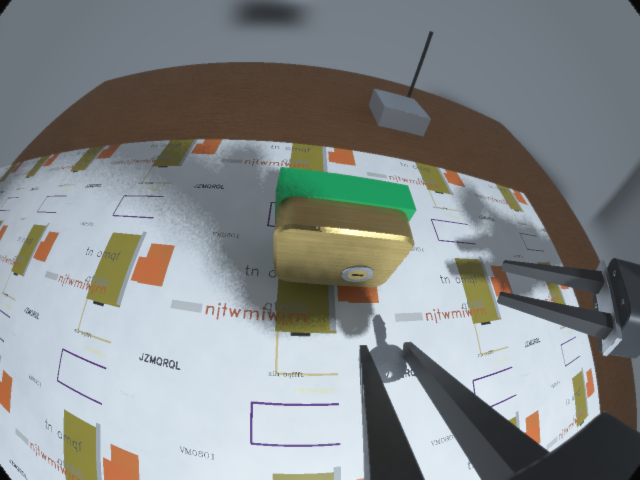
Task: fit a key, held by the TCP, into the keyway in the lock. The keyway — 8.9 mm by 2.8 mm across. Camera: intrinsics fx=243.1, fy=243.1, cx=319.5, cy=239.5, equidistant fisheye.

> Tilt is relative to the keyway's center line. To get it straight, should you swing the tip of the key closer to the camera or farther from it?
closer

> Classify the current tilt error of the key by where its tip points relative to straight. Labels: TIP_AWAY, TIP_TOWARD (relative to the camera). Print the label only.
TIP_AWAY

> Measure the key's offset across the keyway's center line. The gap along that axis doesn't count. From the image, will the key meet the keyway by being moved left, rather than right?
Yes

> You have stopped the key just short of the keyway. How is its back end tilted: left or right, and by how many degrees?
Right, 6°
